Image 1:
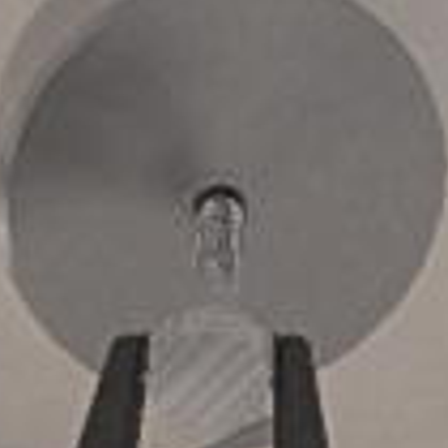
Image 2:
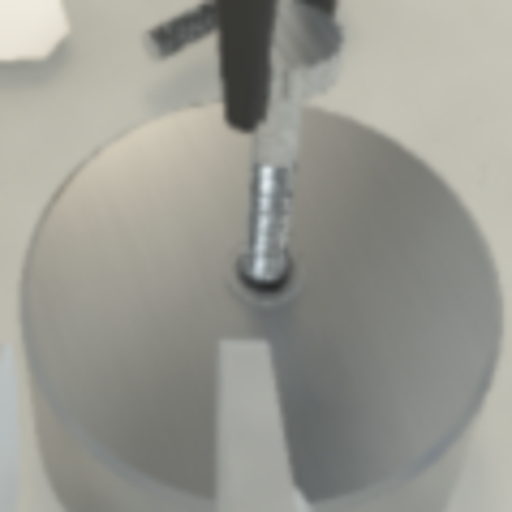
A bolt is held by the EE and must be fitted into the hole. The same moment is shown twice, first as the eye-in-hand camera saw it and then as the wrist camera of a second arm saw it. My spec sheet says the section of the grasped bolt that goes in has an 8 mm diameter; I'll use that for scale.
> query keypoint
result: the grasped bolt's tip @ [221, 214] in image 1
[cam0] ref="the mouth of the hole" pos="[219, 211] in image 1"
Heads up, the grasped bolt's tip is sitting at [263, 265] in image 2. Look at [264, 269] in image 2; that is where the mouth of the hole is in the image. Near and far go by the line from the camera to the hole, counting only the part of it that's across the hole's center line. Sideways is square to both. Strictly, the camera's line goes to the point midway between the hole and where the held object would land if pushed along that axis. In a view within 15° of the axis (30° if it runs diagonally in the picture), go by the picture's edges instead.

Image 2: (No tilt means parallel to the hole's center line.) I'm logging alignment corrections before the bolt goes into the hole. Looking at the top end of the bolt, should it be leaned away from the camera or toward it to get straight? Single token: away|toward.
toward

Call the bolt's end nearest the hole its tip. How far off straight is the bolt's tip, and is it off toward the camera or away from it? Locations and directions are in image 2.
15°, toward the camera
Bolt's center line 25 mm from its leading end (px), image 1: [215, 288]
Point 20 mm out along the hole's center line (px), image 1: [242, 256]
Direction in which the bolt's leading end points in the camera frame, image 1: [0.00, -0.57, 0.82]
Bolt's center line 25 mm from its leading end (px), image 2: [273, 158]
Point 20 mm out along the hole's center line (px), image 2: [270, 206]
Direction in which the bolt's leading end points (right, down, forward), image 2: [-0.03, 0.80, 0.60]
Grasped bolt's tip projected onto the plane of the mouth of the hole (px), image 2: [263, 268]
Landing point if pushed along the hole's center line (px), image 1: [219, 212]
